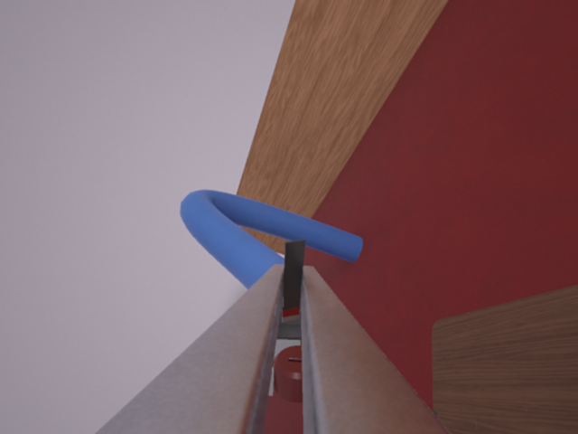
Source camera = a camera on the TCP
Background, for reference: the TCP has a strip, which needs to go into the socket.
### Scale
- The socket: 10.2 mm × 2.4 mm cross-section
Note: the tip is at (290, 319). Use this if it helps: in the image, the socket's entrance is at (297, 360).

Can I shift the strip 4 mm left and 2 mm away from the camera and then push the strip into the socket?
Not yet. That move goes the wrong way. Swing the strip's back end 27° away from the camera, pivoting on its tip. Roll it 22° clockwise, as seen from its back end. Move the strip 4 mm right and 2 mm away from the camera. Then guide it straight in.
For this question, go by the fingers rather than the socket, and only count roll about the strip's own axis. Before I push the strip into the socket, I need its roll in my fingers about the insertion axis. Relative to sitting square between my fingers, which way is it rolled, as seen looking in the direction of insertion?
Counterclockwise
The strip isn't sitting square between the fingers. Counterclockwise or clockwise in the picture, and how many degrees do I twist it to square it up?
Clockwise, 17°
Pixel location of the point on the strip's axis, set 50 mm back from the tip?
(294, 250)
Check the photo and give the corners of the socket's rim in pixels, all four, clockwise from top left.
(289, 358), (307, 359), (306, 362), (288, 361)
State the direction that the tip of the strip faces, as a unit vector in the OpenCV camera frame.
[-0.04, 0.79, 0.61]
